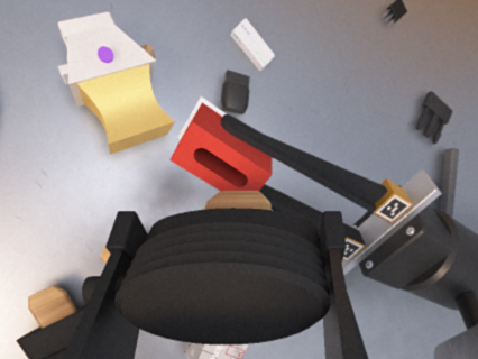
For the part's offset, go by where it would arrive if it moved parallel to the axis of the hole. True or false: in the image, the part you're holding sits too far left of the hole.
False
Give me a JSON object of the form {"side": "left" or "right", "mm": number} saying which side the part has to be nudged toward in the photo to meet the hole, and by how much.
{"side": "left", "mm": 9.8}
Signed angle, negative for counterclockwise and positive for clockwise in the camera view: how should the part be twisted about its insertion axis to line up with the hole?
37.2°
